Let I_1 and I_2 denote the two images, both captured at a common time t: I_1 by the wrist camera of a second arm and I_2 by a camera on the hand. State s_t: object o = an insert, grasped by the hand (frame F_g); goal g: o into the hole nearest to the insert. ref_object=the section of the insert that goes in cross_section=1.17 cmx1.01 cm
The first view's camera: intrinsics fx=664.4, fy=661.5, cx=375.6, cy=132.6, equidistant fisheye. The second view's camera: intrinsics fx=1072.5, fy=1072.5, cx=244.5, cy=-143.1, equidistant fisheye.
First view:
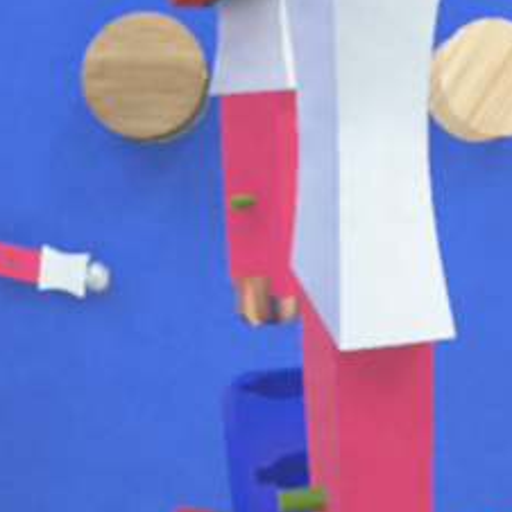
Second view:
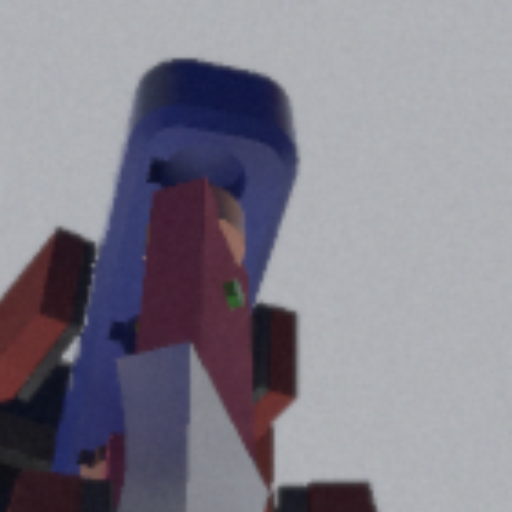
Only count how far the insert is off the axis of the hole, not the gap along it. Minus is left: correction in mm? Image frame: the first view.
1.0 mm
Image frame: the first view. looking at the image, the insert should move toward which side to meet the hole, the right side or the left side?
the right side
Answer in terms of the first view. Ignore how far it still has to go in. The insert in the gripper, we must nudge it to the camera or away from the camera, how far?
To the camera, 3.0 mm.
